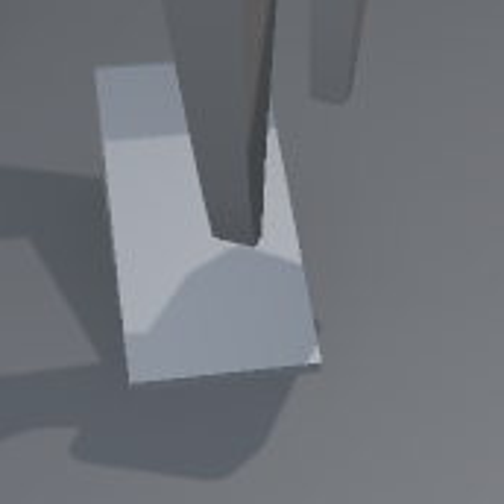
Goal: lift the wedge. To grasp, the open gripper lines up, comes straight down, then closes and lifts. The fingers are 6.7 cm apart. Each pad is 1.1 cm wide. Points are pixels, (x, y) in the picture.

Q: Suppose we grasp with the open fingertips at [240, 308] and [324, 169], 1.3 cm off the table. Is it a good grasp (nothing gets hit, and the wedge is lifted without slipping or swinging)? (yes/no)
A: no
